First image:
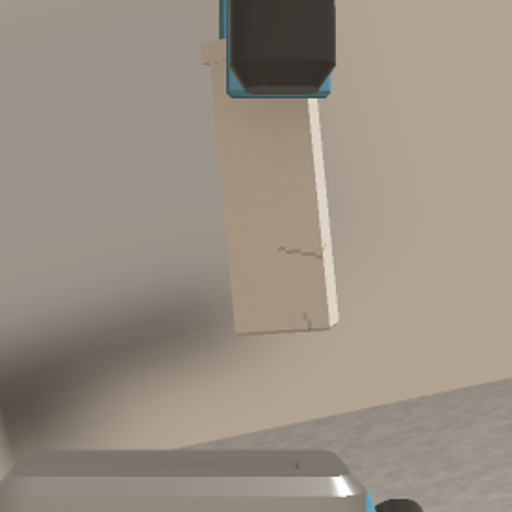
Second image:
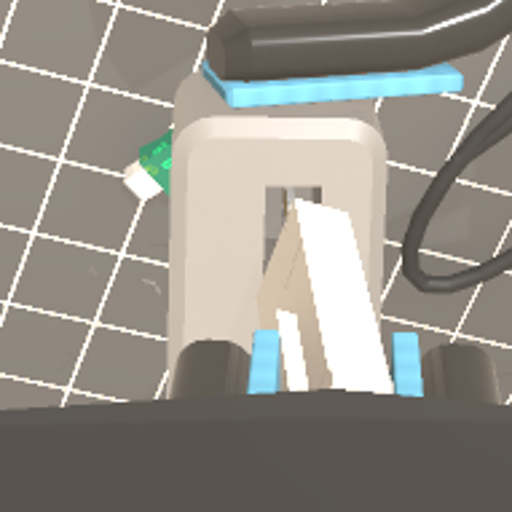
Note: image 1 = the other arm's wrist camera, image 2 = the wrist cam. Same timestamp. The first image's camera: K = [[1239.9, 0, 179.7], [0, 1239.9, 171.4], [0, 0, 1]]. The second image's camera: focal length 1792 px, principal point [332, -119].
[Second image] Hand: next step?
Swing the grasped part's back end 6 deg closer to the camera, pivoting on its leading end. Turn it 18 deg counterclockwise, as seen from its back end. Move the grasped part 1 mm left and 4 mm farther from the camera. Then slide it straight in.

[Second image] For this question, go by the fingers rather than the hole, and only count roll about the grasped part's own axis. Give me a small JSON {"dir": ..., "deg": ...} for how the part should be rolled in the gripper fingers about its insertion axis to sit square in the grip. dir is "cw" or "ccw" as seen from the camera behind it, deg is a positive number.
{"dir": "ccw", "deg": 20}

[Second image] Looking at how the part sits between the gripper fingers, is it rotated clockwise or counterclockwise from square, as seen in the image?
Clockwise

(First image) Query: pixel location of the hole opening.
[248, 464]

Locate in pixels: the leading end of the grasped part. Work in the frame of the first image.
[287, 330]

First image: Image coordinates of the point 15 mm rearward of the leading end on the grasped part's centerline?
[272, 172]

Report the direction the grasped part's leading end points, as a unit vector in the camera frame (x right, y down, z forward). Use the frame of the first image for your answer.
[0.09, 1.00, -0.03]

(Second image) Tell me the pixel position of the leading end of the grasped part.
[301, 252]

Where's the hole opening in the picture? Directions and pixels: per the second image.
[292, 237]

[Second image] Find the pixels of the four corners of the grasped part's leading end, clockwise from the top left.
[294, 196], [347, 211], [308, 308], [255, 293]

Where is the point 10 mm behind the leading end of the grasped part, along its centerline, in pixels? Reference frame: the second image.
[313, 317]

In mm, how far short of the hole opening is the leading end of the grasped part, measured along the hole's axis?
12 mm

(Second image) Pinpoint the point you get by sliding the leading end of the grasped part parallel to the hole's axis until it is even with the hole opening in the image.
[293, 195]

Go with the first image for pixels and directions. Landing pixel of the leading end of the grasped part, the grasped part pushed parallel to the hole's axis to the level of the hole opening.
[288, 464]
